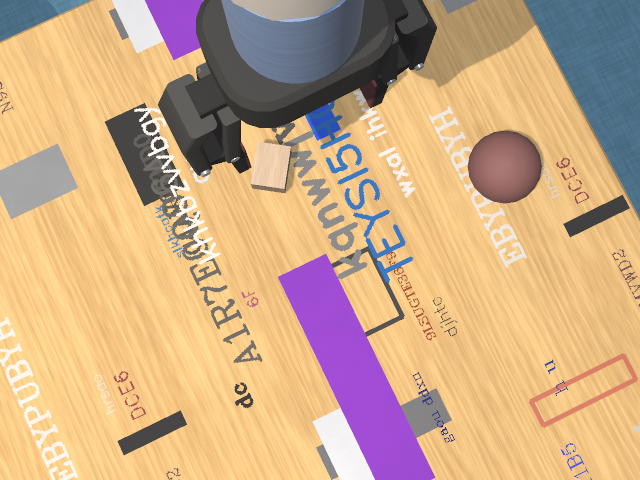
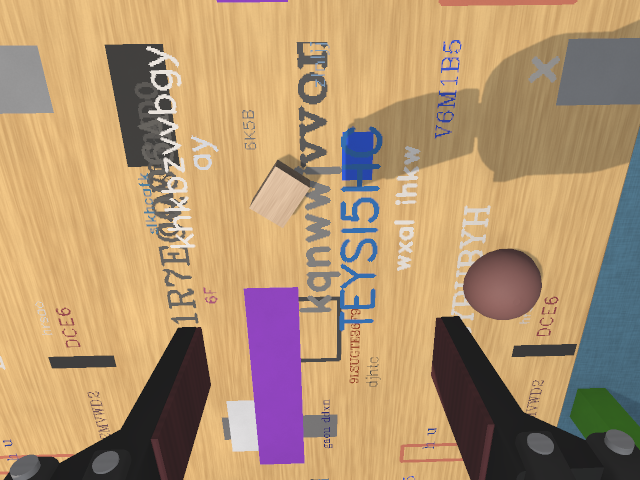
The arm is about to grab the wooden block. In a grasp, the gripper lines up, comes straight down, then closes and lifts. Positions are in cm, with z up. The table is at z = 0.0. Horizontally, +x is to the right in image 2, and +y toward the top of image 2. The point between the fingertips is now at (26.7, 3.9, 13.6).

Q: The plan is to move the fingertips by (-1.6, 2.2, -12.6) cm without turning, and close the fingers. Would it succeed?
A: Yes

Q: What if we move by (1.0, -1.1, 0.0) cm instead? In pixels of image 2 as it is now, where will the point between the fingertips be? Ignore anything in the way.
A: (351, 380)

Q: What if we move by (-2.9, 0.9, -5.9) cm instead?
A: (246, 244)

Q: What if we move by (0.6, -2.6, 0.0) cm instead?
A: (340, 415)

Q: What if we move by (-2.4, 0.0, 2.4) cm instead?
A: (223, 415)
